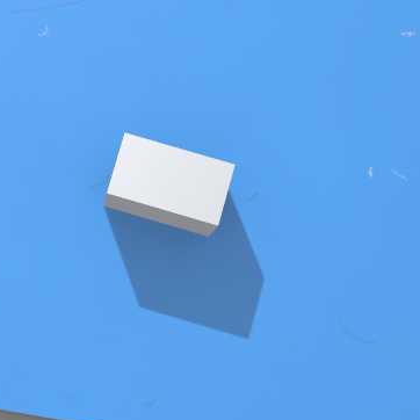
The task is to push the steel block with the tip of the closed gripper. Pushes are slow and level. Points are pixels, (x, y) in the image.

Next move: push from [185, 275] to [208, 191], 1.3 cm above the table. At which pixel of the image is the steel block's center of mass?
[167, 185]

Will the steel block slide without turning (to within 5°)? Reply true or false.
false
